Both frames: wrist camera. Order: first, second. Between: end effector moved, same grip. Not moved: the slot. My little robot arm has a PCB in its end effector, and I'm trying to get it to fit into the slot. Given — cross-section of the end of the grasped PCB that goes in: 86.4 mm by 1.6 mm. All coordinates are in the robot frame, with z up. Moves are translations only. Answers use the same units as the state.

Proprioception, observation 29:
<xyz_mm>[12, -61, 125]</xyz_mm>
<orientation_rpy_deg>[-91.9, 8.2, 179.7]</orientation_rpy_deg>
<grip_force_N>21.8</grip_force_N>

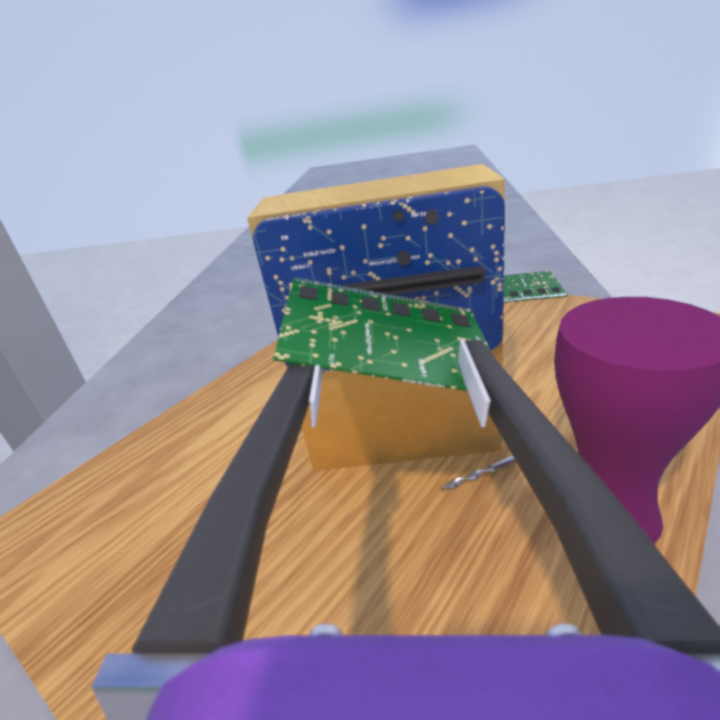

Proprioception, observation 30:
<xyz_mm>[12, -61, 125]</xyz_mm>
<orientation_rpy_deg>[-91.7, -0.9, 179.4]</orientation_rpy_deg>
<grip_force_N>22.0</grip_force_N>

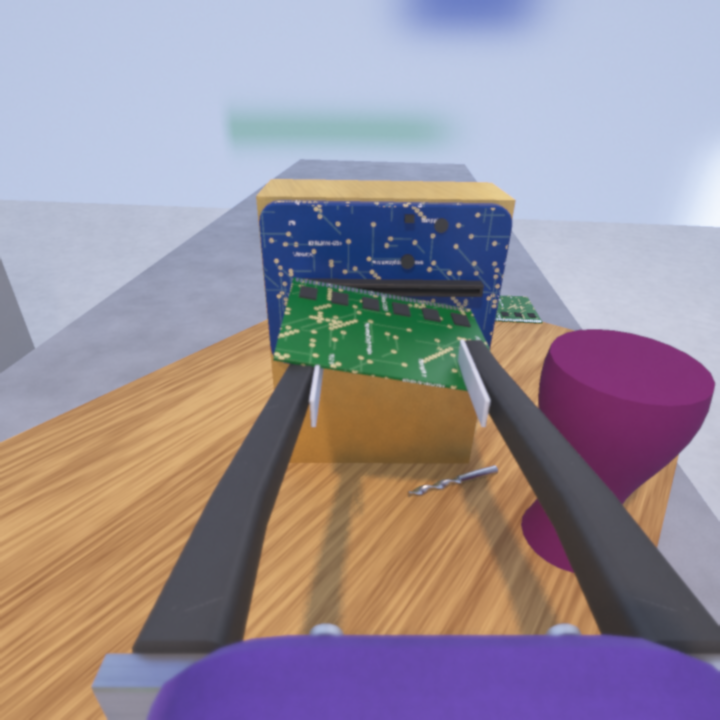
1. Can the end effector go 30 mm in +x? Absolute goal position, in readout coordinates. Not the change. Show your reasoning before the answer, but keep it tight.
Now at [12, -61, 125]
Move by [30, 0, 0]
x: 12 + 30 = 42
y: -61 + 0 = -61
z: 125 + 0 = 125
=> [42, -61, 125]
